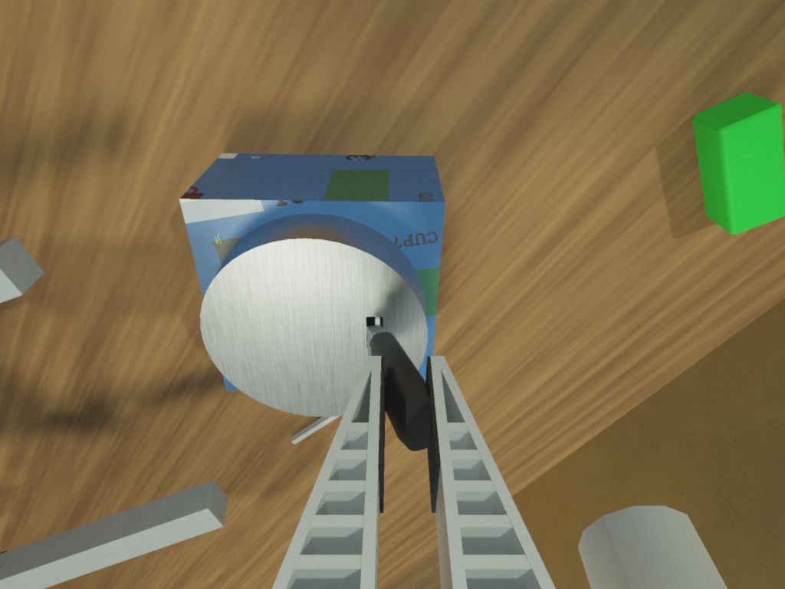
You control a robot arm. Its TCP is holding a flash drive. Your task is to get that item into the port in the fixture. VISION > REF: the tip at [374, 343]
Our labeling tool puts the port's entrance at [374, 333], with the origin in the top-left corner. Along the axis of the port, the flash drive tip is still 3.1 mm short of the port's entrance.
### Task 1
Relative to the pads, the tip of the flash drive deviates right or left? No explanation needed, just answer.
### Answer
Left
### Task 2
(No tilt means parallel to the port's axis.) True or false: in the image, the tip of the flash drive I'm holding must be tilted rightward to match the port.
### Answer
True
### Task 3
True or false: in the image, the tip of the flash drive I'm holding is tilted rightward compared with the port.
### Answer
False
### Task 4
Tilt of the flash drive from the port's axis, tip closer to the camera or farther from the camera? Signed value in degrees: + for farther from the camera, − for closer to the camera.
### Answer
+17
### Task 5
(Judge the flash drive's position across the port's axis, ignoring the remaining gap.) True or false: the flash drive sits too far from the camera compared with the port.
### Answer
True
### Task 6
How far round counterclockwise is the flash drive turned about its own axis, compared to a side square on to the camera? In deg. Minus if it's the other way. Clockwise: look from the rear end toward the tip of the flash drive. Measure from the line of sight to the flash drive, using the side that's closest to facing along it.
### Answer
-24
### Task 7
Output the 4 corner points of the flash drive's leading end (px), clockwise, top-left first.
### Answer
[366, 326], [380, 324], [382, 360], [368, 362]
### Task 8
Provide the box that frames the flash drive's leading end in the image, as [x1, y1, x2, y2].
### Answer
[366, 324, 382, 362]
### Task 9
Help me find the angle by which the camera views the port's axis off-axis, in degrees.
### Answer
38°
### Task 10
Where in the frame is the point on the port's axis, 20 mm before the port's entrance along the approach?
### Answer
[372, 378]
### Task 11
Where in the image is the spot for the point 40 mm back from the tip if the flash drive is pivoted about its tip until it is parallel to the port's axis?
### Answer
[369, 452]
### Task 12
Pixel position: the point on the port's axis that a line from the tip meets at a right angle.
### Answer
[374, 339]
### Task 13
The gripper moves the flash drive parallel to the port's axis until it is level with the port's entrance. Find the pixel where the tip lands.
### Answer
[374, 337]
